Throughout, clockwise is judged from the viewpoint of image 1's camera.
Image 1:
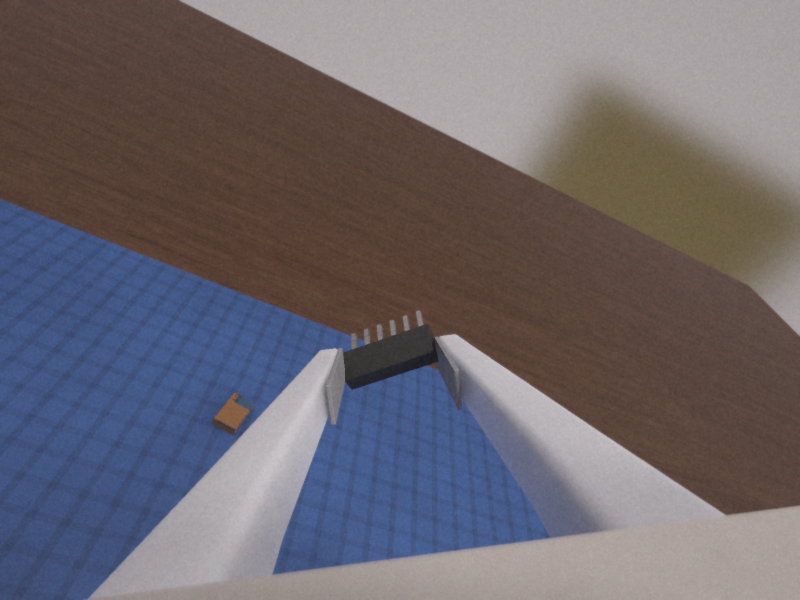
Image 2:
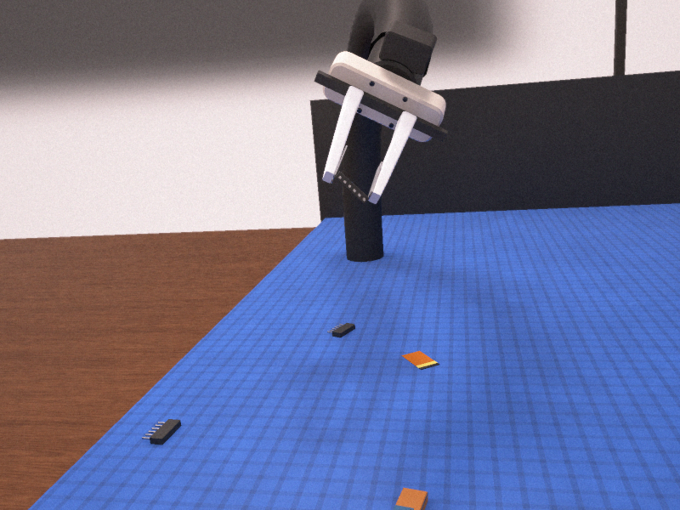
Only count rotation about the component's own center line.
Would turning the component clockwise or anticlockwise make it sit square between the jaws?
clockwise
